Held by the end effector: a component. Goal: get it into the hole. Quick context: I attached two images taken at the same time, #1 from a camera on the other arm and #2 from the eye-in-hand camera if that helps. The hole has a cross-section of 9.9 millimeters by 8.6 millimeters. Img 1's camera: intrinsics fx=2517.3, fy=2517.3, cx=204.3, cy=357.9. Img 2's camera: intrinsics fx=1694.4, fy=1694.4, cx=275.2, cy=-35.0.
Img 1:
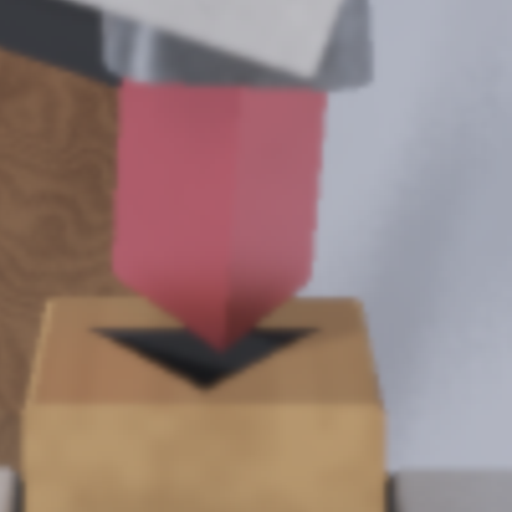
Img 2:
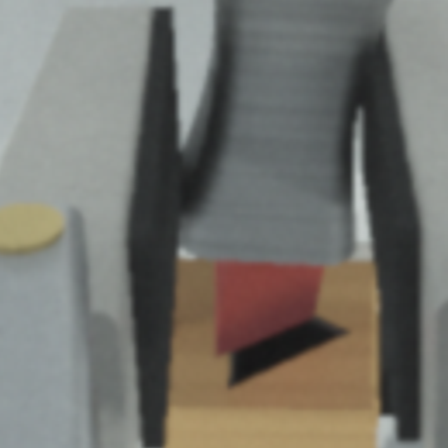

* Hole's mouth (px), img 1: (204, 347)
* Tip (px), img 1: (215, 304)
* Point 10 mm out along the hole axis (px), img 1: (204, 131)
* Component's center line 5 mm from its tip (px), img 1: (222, 203)
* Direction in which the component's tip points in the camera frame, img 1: [-0.06, 0.90, 0.42]
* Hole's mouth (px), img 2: (271, 331)
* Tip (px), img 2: (248, 314)
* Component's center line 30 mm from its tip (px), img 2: (290, 35)
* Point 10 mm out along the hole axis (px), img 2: (268, 253)
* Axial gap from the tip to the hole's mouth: 1.5 mm
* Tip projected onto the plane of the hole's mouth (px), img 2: (248, 325)
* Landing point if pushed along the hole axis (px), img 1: (215, 335)
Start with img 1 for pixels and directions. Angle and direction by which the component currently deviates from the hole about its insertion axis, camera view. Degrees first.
3° counterclockwise
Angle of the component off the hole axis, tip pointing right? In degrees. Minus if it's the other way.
-4
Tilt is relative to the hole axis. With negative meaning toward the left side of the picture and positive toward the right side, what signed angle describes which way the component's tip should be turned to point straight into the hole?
+4°
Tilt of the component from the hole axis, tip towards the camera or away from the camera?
Away
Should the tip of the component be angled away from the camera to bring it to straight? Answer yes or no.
no
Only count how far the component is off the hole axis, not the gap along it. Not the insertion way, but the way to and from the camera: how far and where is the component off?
1.9 mm too far from the camera
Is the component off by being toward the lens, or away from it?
Away from the lens, 1.9 mm.
